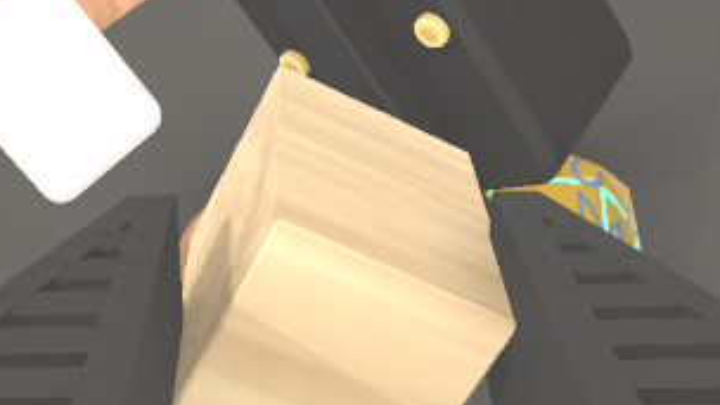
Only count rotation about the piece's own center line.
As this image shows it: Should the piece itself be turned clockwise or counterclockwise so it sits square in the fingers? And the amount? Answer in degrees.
Counterclockwise, 27 deg
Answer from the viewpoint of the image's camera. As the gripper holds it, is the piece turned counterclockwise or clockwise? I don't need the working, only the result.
Clockwise
